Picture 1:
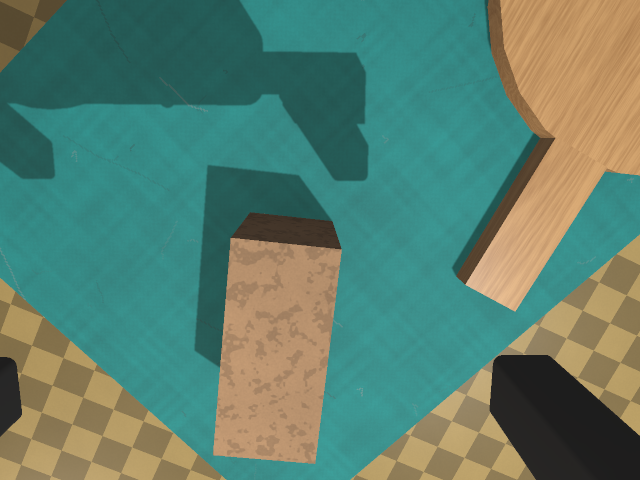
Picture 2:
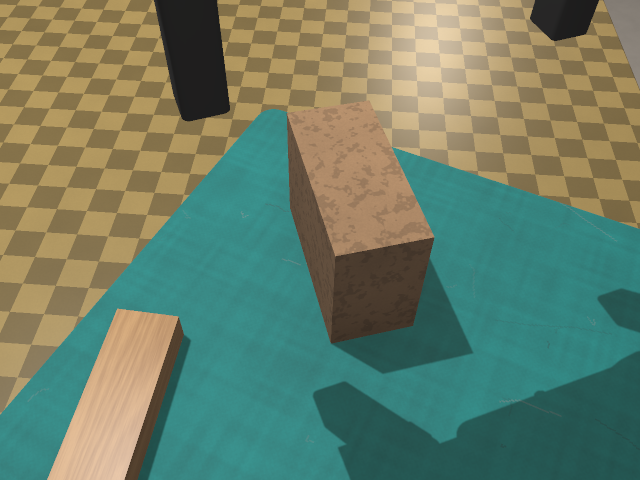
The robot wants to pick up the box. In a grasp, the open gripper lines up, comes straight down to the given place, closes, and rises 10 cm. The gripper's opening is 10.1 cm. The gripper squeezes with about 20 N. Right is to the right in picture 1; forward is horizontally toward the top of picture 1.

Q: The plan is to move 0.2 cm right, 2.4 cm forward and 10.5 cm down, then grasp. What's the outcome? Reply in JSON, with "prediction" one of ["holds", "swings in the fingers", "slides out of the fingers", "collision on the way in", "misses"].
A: {"prediction": "slides out of the fingers"}

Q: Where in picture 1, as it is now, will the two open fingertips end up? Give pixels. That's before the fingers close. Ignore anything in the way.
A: [159, 208] and [407, 209]

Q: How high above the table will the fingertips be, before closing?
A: 1.9 cm
